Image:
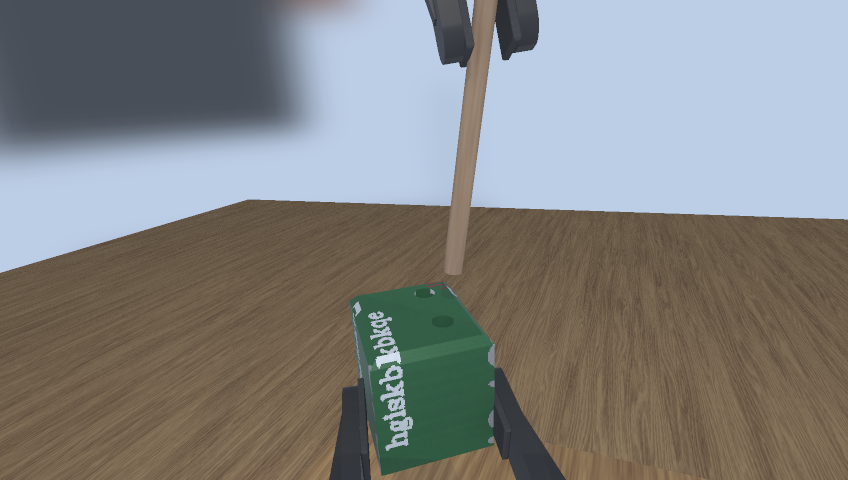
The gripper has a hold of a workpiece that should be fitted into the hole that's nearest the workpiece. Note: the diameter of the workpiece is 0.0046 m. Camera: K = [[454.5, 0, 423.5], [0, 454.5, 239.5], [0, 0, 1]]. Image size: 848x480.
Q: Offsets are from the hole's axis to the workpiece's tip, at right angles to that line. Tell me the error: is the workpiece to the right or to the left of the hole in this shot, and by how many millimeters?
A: To the right, 3 millimeters
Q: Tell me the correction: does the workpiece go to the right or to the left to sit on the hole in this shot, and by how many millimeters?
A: To the left, 3 millimeters
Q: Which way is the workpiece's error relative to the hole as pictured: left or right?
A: Right
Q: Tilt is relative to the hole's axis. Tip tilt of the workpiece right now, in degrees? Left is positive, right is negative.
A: +8°
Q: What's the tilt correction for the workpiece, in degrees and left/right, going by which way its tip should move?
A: 8° right
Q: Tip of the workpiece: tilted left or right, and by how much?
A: Left by 8°
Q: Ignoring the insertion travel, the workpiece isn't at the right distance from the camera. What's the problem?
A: It's too far from the camera.
